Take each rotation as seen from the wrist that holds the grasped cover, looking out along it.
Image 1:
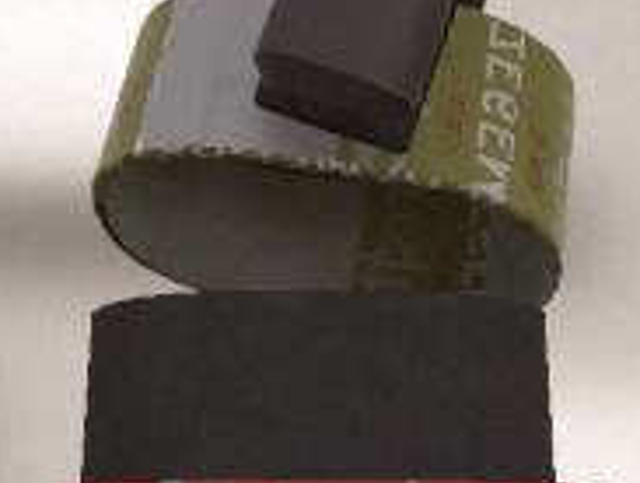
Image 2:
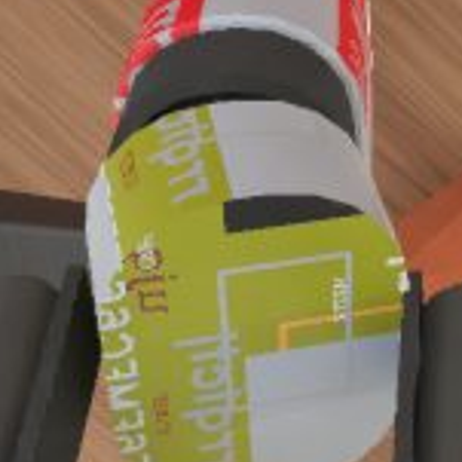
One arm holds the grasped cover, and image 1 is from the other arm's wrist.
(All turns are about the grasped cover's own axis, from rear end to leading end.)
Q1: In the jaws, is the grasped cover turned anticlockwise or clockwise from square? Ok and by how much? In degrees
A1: clockwise, 2°
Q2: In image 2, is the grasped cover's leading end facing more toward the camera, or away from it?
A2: away
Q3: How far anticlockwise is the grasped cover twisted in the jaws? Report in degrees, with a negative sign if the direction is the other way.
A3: -2
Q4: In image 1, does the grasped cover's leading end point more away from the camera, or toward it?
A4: toward
